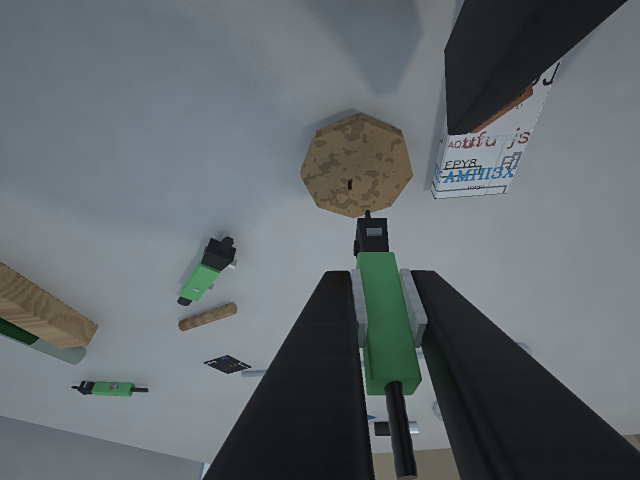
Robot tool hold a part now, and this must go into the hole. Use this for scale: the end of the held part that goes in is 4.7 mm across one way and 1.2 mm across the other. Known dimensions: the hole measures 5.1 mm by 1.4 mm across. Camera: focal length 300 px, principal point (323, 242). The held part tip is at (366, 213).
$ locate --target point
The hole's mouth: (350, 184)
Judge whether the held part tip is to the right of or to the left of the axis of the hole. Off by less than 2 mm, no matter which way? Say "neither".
Right

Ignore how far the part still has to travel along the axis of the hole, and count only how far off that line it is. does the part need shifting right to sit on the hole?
no

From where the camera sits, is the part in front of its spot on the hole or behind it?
in front

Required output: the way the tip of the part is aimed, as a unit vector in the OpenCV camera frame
[0.00, -0.72, 0.69]

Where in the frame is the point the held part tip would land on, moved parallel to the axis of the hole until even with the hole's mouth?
(361, 180)
